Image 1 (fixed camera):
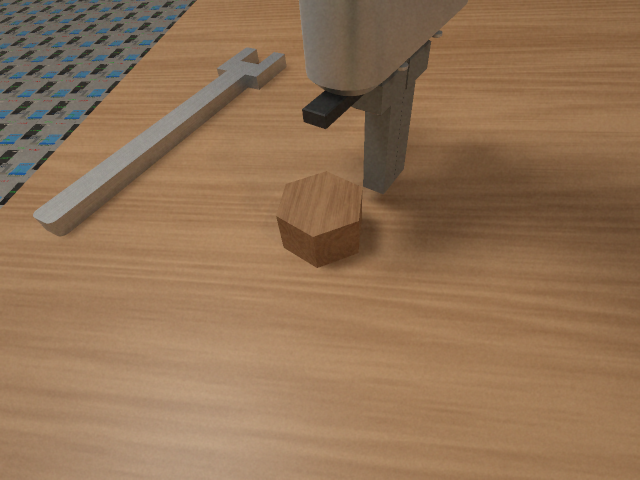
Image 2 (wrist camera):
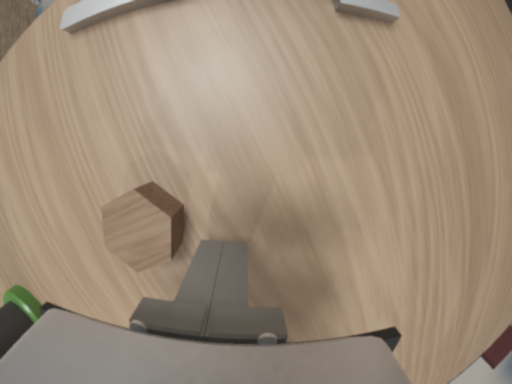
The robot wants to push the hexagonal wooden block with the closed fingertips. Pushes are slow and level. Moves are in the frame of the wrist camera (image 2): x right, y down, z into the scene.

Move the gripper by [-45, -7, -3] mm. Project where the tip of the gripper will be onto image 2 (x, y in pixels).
[147, 237]

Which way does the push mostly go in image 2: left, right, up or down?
left

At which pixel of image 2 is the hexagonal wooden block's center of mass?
[144, 225]

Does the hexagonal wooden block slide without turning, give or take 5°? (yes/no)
no
